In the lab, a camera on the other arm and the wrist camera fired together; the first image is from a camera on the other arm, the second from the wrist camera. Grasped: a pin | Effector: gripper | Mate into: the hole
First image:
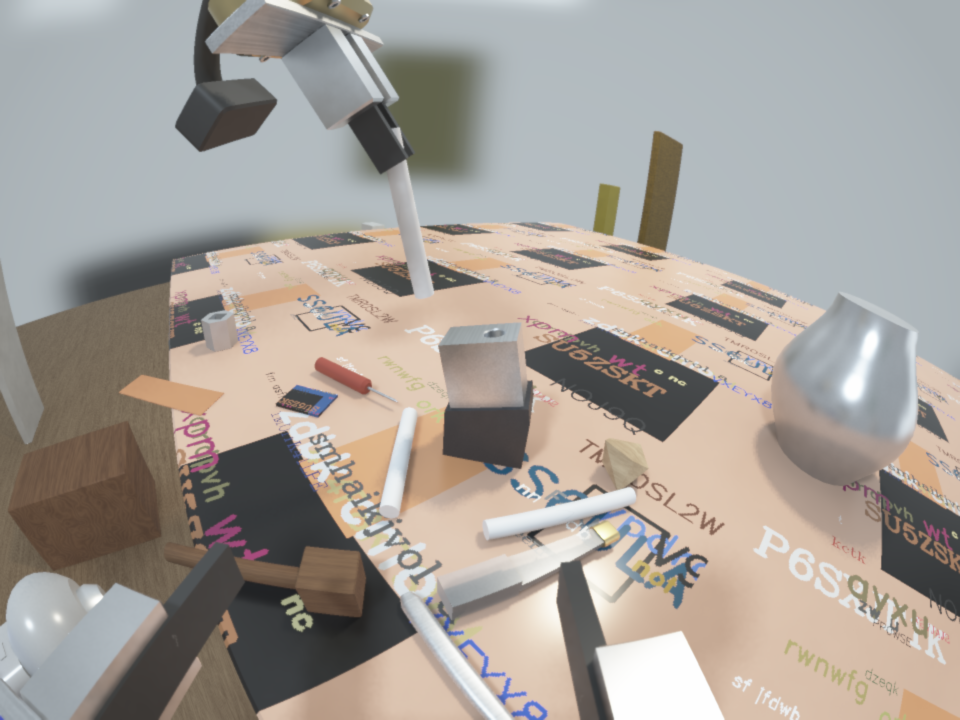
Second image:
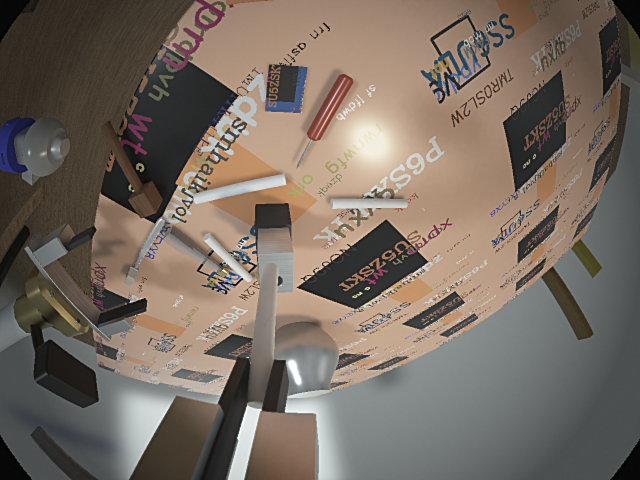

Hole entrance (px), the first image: [494, 332]
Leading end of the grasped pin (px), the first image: [424, 294]
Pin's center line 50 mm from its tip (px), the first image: [400, 183]
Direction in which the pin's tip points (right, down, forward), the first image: [0.15, 0.84, 0.52]
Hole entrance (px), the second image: [275, 281]
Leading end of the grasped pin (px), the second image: [270, 269]
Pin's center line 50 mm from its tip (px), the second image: [263, 349]
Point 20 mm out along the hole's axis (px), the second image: [278, 302]
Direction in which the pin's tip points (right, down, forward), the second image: [-0.10, -0.52, 0.85]
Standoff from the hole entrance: 22 mm
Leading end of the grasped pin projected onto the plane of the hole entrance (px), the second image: [269, 247]
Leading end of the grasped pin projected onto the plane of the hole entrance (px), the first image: [433, 339]

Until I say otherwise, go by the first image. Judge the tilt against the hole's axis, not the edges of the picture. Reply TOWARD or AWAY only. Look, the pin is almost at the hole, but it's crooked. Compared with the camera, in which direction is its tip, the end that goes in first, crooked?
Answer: AWAY

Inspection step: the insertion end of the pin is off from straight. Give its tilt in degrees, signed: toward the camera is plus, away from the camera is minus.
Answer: -7°

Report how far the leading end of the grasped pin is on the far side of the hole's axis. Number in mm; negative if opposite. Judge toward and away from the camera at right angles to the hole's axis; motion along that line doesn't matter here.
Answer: 5
